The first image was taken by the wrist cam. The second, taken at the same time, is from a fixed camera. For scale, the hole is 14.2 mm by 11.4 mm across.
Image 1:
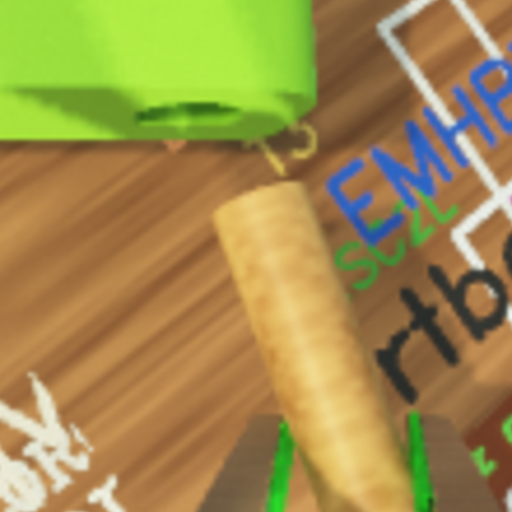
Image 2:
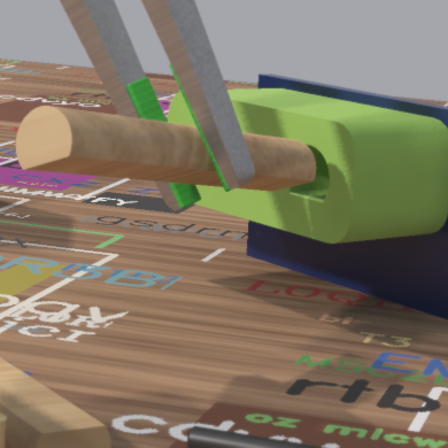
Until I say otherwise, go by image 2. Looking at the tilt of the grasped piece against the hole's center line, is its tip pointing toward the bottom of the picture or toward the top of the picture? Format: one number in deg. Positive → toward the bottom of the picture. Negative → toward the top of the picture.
+5

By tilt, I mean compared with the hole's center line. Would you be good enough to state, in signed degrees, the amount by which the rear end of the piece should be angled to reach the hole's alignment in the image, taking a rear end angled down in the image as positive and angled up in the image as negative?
+5°

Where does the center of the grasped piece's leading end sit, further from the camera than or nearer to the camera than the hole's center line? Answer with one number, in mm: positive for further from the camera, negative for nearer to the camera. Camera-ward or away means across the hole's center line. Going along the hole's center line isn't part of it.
-8.6

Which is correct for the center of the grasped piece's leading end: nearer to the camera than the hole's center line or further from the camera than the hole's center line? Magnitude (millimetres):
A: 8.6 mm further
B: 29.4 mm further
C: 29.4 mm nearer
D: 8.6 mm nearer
D

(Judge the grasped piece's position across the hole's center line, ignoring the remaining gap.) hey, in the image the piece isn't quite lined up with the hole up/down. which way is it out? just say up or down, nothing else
up

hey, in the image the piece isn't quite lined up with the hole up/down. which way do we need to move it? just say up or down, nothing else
down

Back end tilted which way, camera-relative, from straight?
Toward the camera.

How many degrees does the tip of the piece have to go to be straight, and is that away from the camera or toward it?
17°, toward the camera

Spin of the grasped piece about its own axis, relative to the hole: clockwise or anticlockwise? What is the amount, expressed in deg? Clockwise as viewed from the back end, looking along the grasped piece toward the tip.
Anticlockwise, 22°

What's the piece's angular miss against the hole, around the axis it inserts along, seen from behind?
22 degrees counterclockwise
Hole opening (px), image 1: (189, 117)
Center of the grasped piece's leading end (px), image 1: (258, 201)
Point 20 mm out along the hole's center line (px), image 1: (194, 265)
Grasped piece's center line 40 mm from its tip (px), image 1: (366, 491)
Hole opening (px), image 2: (307, 177)
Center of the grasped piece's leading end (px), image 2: (290, 169)
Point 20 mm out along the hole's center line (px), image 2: (237, 182)
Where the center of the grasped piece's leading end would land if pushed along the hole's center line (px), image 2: (332, 166)
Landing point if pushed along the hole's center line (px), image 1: (254, 111)

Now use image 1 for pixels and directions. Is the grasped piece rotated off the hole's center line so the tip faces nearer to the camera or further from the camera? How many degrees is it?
Further, 4°

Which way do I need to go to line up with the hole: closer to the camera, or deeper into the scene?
Deeper into the scene.

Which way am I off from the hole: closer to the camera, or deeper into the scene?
Closer to the camera.
